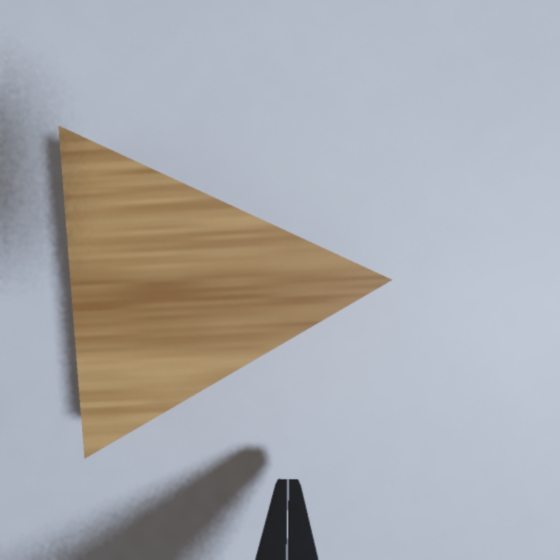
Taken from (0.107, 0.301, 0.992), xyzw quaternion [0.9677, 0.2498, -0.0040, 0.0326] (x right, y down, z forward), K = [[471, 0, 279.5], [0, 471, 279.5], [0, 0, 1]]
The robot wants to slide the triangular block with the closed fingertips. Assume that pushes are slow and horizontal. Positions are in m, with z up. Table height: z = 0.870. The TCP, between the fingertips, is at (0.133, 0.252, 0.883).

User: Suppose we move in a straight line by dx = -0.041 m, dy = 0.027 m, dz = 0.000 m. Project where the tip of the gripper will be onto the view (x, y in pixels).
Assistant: (189, 300)

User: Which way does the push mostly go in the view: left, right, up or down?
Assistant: up

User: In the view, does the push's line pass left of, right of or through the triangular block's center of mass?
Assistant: Through it

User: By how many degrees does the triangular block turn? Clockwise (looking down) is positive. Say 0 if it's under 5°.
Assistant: 0
